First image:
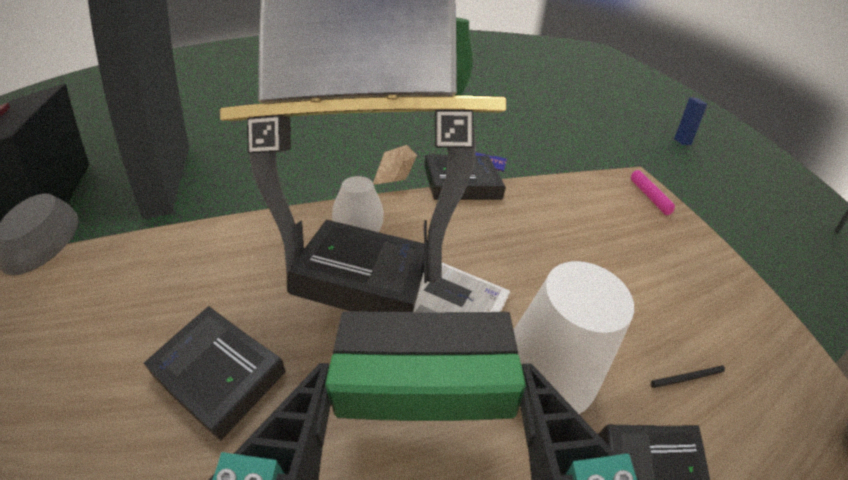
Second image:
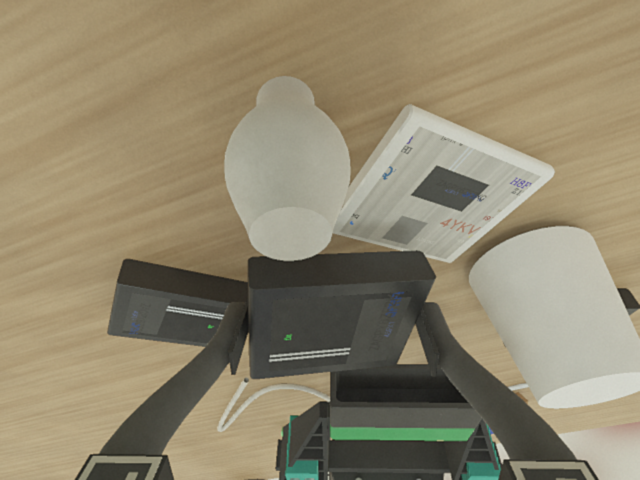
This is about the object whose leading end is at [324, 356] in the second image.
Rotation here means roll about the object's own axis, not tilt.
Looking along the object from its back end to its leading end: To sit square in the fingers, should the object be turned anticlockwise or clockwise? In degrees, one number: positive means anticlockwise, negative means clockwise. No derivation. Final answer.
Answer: -11
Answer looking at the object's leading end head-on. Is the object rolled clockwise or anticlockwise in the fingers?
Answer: clockwise
